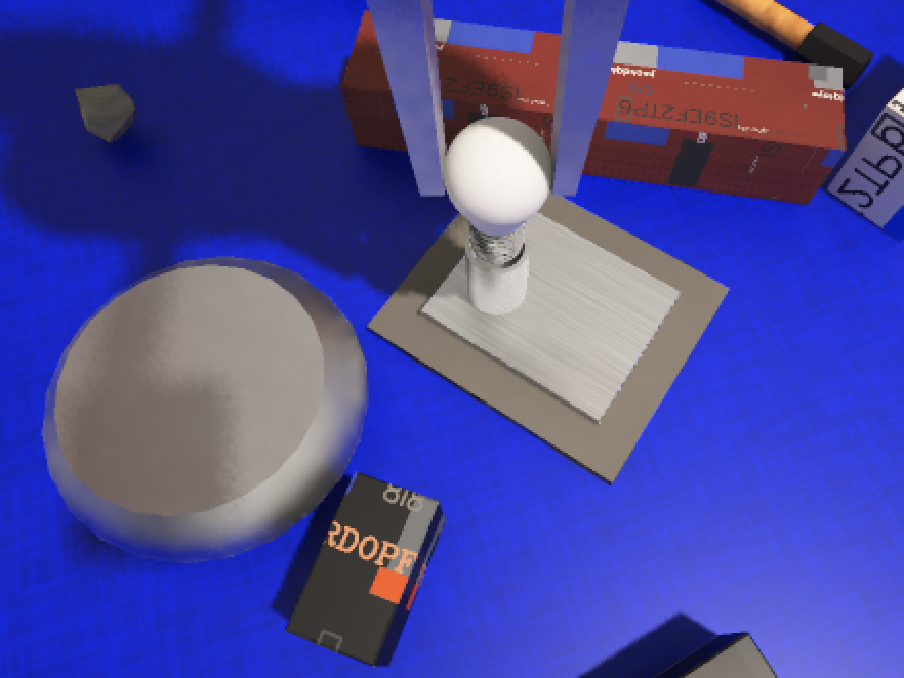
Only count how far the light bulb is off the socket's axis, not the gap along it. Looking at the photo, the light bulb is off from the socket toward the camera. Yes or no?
Yes
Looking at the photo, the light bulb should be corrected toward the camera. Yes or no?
No
